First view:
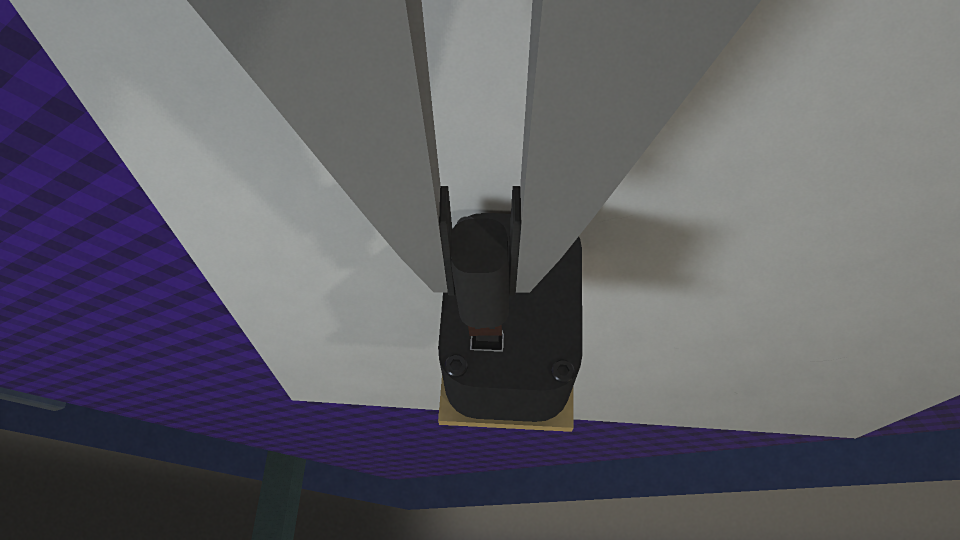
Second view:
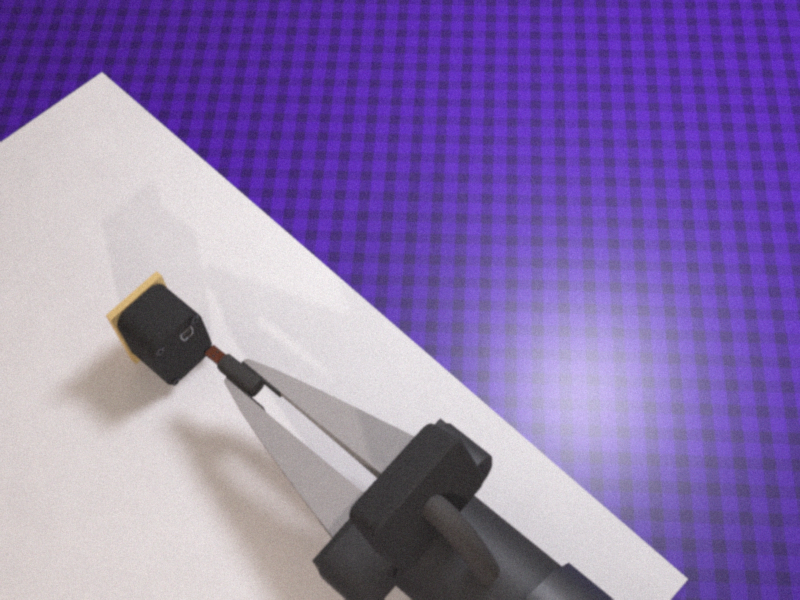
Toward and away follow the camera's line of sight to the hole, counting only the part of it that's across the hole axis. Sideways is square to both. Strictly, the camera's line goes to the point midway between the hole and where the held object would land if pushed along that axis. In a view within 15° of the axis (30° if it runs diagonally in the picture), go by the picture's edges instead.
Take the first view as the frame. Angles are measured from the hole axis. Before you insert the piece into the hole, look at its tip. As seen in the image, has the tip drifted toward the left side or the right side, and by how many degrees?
The right side, 1.5 degrees

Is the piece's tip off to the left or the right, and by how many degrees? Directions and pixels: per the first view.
The right, 1.5°

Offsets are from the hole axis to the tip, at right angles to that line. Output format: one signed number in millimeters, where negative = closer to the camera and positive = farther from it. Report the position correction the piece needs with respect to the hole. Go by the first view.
5
